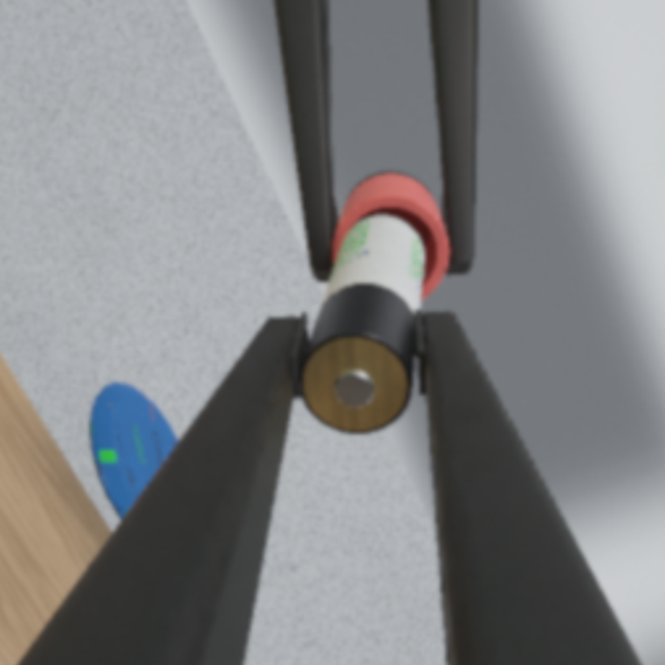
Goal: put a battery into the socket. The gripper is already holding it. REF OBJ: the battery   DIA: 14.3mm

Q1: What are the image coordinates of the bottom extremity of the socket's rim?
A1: (391, 298)

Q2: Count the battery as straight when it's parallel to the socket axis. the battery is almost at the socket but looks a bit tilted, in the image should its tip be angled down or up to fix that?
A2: its tip should be angled down.

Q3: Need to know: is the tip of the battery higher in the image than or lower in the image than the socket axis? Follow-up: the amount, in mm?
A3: 0.8 mm higher

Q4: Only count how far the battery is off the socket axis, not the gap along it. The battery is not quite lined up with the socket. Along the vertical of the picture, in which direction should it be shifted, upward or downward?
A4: Downward

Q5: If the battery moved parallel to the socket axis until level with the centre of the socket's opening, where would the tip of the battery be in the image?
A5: (382, 248)

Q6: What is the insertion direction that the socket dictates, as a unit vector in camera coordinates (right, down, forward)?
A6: [-0.05, -0.32, 0.95]

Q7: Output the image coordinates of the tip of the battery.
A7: (382, 255)

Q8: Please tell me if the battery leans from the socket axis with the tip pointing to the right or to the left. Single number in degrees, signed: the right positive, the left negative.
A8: 4

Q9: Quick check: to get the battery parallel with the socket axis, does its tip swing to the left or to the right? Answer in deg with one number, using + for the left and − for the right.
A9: 4

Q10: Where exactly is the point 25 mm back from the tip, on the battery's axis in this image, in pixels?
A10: (371, 310)

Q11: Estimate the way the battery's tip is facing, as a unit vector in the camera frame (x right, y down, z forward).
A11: [0.01, -0.43, 0.90]

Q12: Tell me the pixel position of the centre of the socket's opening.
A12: (391, 253)

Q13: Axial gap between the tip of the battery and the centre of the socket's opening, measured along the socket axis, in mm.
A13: Unclear when looking along the axis: probably 0 to 16 mm. A look from the side would settle it.

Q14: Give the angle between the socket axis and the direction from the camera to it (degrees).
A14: 12

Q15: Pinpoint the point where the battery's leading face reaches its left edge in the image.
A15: (341, 255)

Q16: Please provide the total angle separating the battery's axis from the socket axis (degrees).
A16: 8
